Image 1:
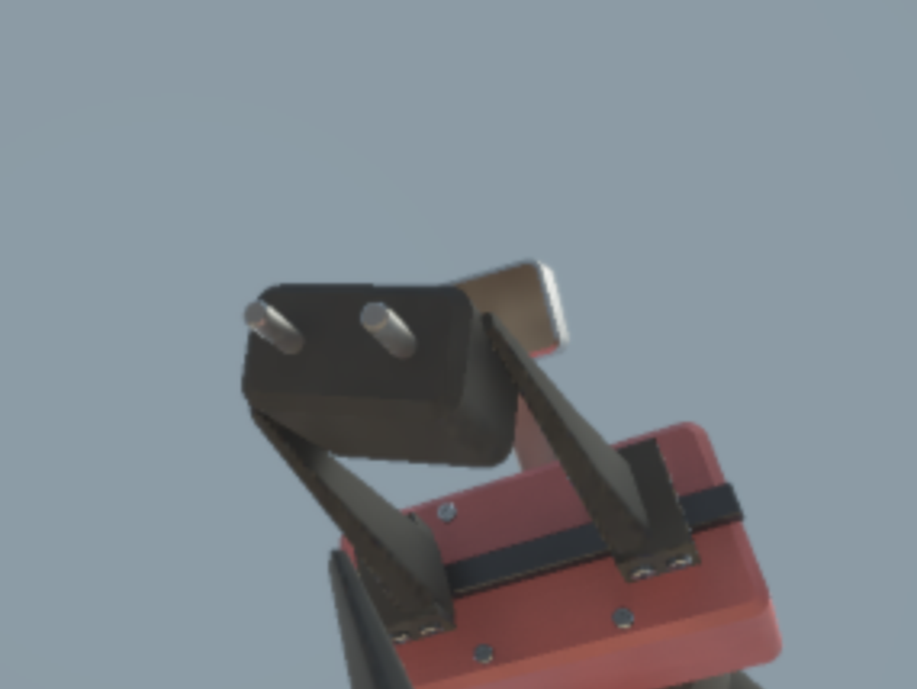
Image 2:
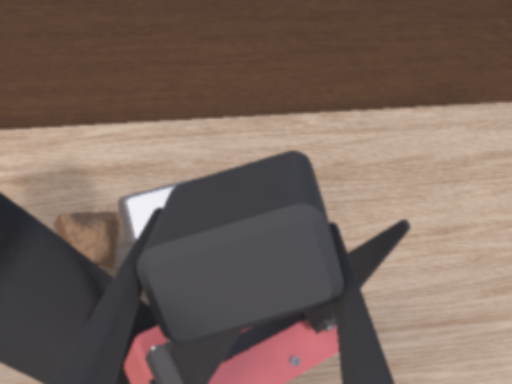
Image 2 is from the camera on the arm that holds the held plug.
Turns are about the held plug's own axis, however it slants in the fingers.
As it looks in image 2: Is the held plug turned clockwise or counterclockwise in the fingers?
counterclockwise
